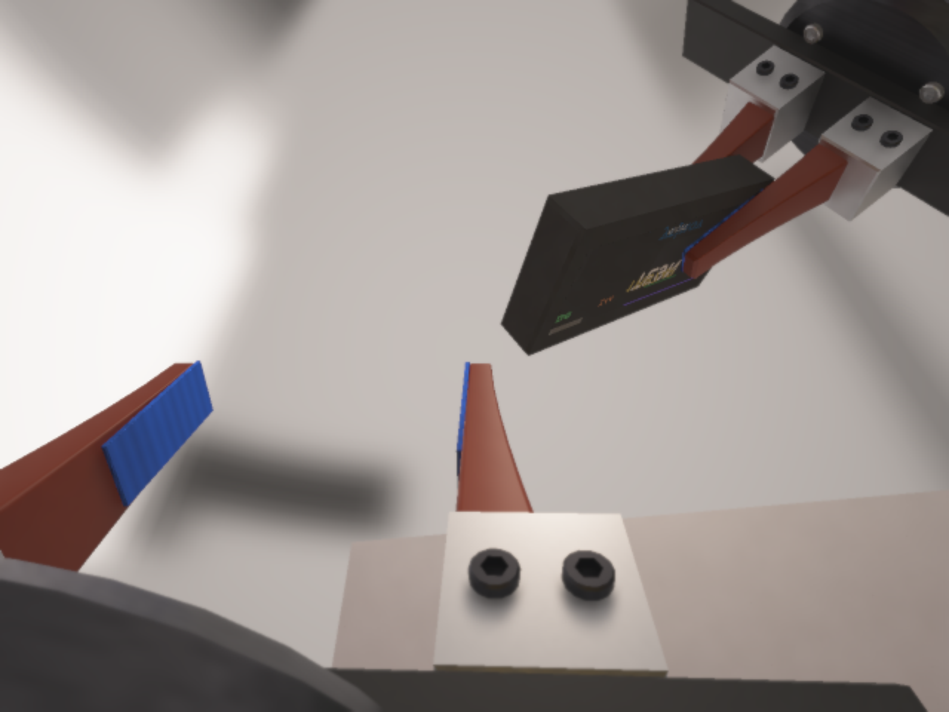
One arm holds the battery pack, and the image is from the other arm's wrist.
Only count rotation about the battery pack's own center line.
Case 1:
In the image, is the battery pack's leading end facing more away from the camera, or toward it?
toward
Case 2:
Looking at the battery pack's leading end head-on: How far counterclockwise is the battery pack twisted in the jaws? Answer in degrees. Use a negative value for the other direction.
0
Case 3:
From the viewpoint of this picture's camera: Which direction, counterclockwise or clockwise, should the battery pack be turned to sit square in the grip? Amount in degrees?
0°
